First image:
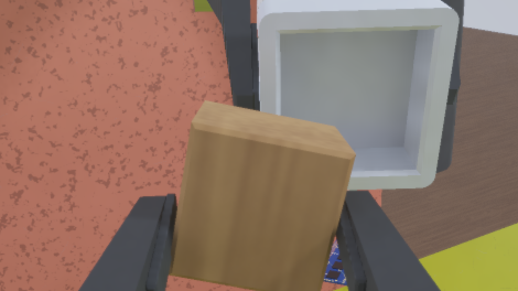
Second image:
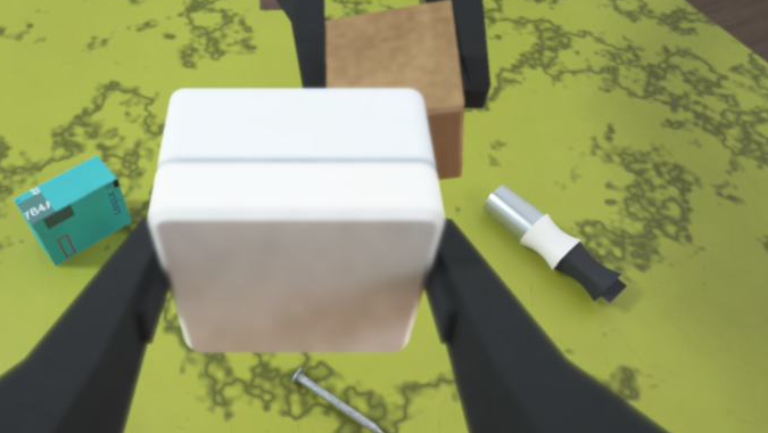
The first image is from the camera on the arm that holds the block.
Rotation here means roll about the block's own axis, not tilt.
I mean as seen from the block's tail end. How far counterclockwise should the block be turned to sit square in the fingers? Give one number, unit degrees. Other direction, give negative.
+13
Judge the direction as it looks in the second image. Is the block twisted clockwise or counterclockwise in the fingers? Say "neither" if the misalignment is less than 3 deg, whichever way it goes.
counterclockwise
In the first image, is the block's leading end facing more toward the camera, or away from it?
away
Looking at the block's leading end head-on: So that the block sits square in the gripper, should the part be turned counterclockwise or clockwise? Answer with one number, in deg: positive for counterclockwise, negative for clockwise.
-13
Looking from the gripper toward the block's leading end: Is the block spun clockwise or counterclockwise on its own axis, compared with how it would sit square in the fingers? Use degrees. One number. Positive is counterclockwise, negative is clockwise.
-13
